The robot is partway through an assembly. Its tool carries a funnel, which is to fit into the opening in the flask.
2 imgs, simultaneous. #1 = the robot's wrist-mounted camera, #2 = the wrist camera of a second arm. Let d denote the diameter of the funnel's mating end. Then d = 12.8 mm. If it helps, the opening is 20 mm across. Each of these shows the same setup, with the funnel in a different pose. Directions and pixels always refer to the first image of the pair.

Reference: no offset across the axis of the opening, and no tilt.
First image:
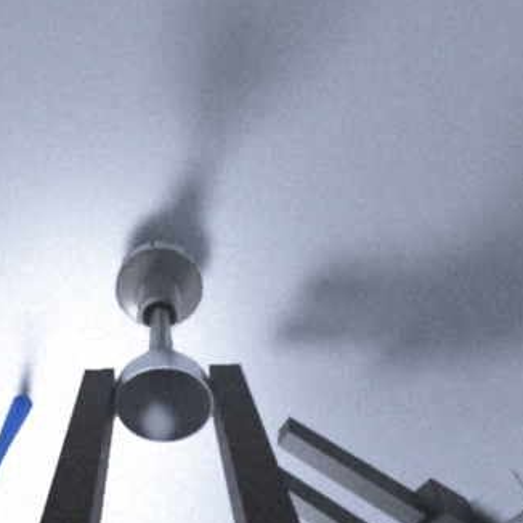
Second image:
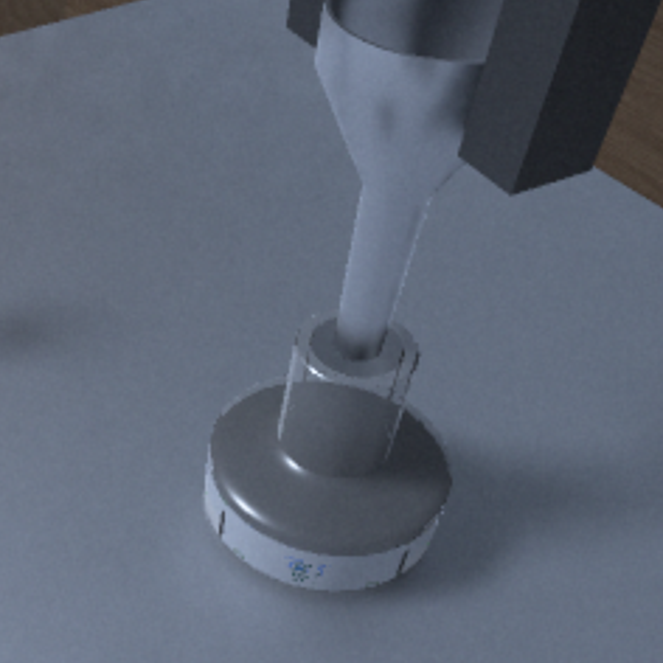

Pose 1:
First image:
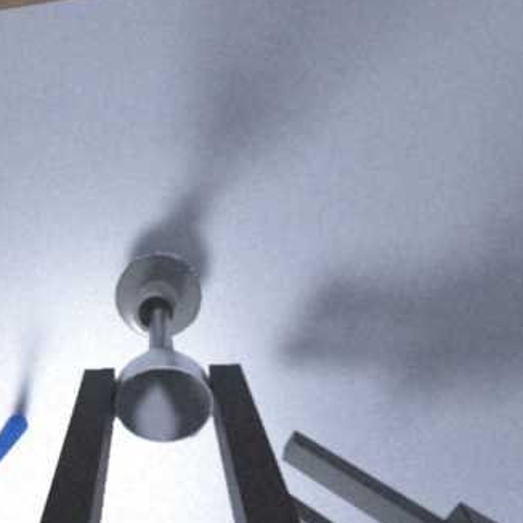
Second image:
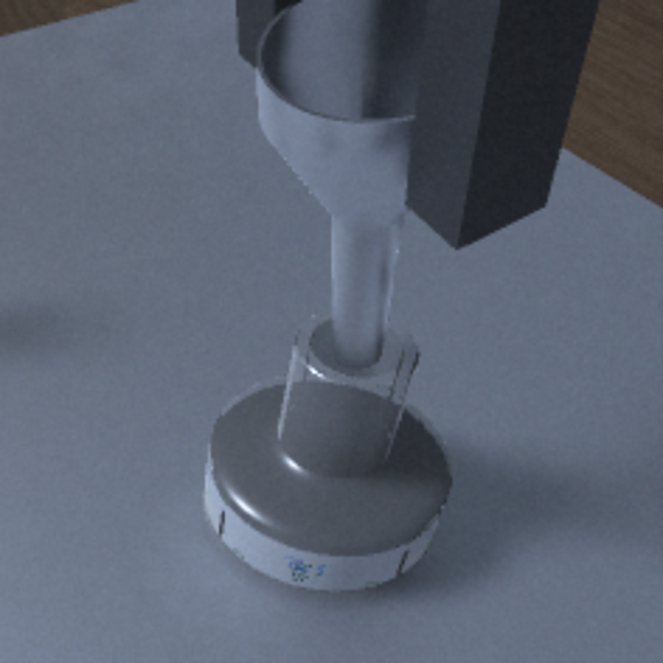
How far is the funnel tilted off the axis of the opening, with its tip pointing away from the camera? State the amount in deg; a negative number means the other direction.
-11

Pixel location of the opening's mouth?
(155, 313)

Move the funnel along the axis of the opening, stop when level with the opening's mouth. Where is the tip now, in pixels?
(159, 316)
